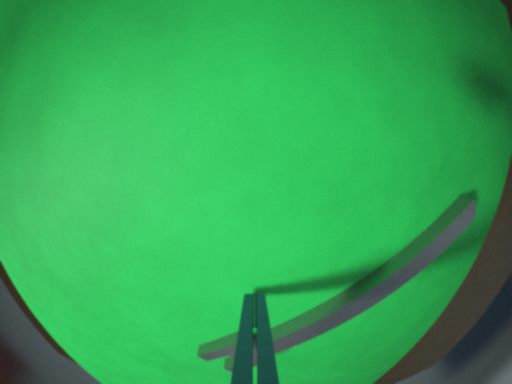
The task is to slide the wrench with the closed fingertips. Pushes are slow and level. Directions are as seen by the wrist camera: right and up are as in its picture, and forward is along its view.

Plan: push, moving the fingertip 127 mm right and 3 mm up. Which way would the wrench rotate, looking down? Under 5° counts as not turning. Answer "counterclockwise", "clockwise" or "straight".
clockwise

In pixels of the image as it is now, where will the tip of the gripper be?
(404, 276)

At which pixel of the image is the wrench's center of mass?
(326, 316)
